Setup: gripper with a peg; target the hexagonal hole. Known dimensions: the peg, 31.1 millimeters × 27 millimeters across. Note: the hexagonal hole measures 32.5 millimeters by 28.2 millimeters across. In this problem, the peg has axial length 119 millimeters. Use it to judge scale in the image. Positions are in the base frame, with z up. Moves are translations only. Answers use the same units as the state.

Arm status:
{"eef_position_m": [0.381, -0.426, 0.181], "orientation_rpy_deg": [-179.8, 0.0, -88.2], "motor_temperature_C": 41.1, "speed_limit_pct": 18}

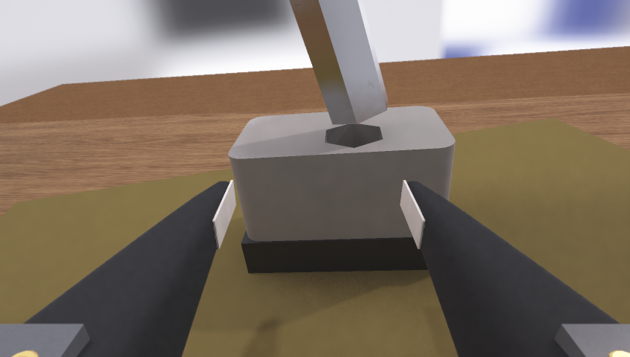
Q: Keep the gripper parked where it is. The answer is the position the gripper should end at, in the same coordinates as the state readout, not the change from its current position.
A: [0.381, -0.426, 0.181]
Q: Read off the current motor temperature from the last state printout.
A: 41.1 C
